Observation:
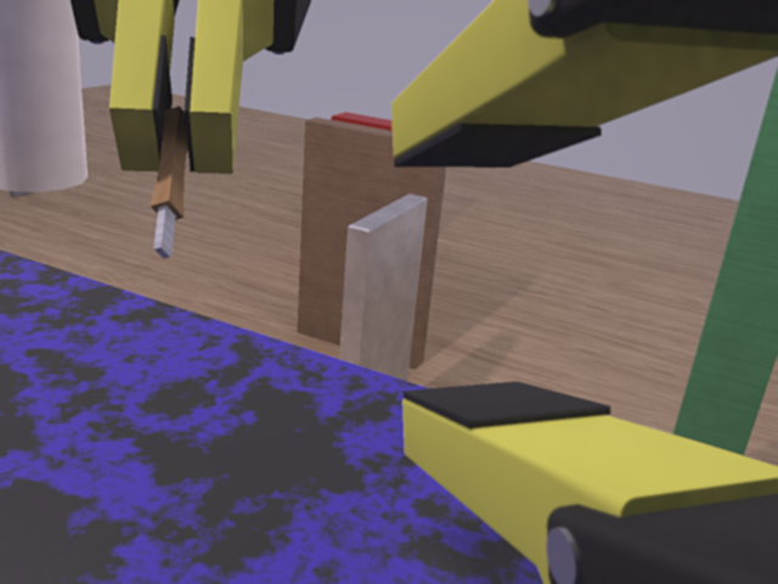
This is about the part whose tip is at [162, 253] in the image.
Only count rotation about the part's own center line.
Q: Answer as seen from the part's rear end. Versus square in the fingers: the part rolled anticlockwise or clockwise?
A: clockwise
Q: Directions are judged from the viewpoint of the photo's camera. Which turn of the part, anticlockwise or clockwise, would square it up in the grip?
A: clockwise
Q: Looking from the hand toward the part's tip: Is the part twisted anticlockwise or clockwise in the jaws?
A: clockwise
